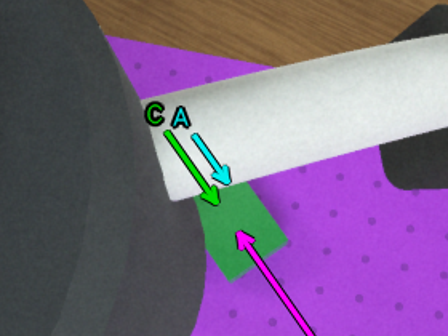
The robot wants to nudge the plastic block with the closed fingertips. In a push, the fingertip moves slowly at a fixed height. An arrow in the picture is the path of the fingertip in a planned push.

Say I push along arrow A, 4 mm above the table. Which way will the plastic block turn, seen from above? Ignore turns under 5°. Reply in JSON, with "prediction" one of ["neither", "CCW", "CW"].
{"prediction": "CW"}
